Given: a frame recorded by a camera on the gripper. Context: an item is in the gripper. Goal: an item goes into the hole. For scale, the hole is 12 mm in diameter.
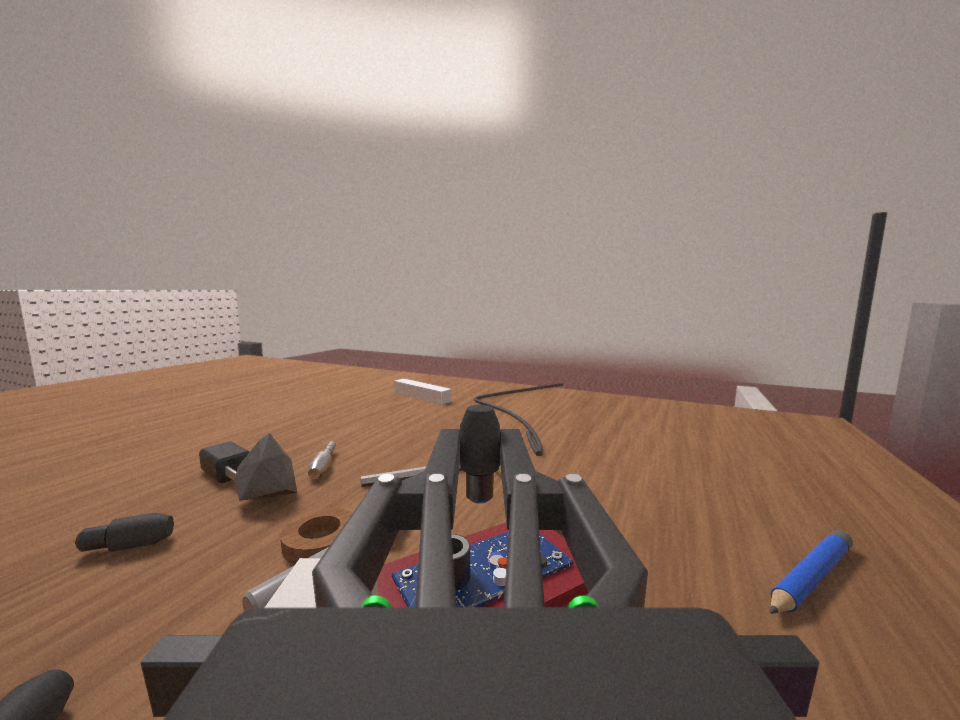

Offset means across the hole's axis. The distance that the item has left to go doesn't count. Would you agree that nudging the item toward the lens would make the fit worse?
Yes
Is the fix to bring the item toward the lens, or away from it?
Away from the lens, 7.2 mm.
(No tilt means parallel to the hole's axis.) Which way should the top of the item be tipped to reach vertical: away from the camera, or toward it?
toward
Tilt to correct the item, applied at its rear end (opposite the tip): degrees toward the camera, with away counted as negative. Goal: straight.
2°
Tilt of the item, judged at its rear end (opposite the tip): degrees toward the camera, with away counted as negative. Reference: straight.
-2°
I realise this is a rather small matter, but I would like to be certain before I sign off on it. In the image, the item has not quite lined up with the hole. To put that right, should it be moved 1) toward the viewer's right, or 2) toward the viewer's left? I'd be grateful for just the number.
2
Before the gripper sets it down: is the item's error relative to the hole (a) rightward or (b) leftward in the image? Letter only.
a
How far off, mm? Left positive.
-12.9 mm
